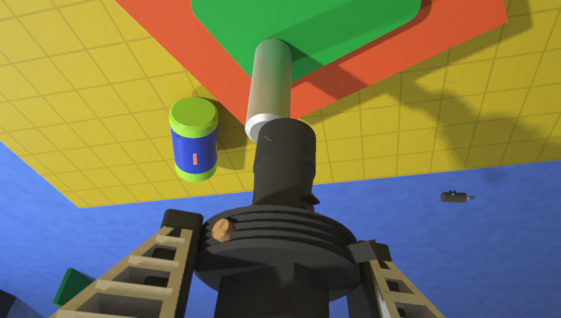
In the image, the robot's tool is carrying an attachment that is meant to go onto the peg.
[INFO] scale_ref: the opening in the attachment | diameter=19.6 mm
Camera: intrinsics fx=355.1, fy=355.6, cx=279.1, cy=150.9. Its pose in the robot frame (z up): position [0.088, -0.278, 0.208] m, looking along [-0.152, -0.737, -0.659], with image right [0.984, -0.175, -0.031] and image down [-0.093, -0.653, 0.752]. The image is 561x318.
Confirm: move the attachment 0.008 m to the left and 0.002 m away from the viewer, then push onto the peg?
No. Swing the attachment's rear end 3° to the right, pivoting on its leading end. Then make that move, and slide it straight on.
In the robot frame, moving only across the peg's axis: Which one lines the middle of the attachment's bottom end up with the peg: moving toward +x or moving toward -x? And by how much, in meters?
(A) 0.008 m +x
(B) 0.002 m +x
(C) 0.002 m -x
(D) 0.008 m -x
D
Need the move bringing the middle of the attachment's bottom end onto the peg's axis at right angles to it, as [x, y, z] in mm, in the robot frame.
[-8.1, -0.6, 0.0]
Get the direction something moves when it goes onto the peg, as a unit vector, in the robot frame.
[0.00, 0.00, -1.00]
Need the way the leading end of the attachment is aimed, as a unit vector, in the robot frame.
[0.05, 0.01, -1.00]
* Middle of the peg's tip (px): (267, 133)
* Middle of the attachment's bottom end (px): (287, 138)
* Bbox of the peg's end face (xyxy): [249, 120, 284, 145]
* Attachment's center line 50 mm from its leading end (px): (276, 263)
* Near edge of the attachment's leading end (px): (288, 117)
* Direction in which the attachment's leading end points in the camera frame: [0.08, -0.76, 0.64]
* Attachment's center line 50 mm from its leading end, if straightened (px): (284, 262)
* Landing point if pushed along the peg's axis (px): (287, 130)
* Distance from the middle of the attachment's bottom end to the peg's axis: 0.008 m
